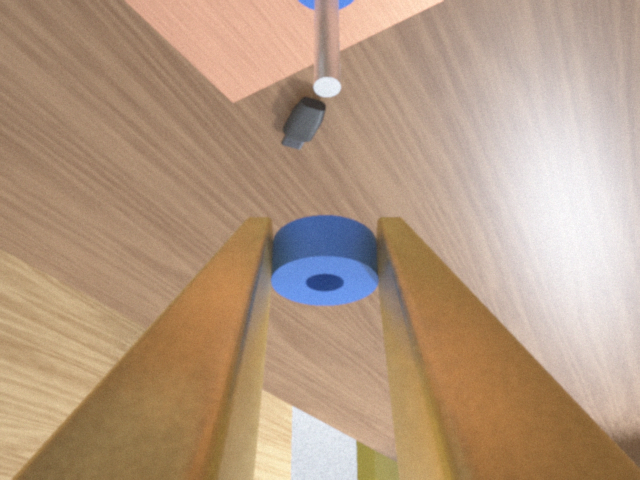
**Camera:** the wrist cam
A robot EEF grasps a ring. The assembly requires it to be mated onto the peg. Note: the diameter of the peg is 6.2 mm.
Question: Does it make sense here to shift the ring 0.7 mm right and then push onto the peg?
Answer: Yes. It's already straight, so go ahead.
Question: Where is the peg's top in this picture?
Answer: [327, 87]
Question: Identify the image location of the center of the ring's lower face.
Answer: [324, 242]
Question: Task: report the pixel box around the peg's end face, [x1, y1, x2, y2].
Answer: [313, 77, 340, 97]
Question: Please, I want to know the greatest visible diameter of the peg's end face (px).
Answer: 27
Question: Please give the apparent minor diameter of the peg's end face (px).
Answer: 20
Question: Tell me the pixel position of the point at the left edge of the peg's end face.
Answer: [313, 87]
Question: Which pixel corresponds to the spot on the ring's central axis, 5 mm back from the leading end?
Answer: [324, 265]
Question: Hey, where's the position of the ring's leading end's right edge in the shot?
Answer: [376, 242]
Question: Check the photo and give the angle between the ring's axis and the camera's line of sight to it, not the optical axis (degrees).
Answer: 59
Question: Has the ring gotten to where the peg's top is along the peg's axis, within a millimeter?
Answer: no
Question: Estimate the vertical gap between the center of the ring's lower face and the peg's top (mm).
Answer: 41.0
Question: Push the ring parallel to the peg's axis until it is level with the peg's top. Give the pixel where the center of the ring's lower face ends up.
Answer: [324, 88]
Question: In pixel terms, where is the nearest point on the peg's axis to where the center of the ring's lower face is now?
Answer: [328, 241]
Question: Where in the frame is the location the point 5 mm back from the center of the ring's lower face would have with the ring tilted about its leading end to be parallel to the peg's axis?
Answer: [324, 265]
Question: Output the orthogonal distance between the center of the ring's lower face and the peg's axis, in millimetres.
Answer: 0.8
